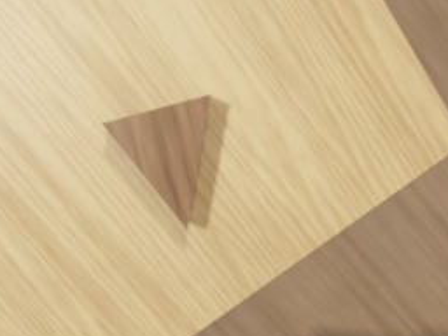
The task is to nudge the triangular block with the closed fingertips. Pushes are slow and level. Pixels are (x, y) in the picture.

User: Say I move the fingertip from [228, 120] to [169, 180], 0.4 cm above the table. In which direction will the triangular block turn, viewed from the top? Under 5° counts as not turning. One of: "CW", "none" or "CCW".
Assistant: CW
